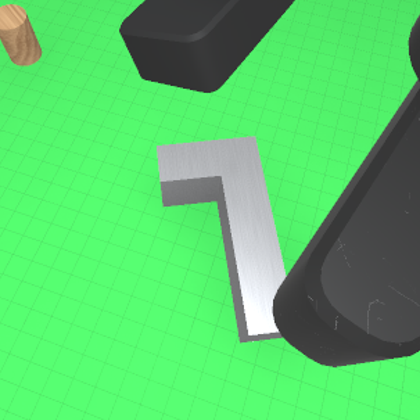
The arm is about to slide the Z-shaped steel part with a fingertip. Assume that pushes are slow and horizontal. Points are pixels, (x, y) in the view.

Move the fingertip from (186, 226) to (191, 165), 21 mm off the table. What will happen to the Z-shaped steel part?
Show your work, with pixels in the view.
In the view, it goes mostly up.
The center of mass is at (247, 236).
The push's line passes left of the center of mass.
Pushing up, left of the center of mass, turns it clockwise.
Answer: It slides, and turns clockwise by about 15° (seen from above).
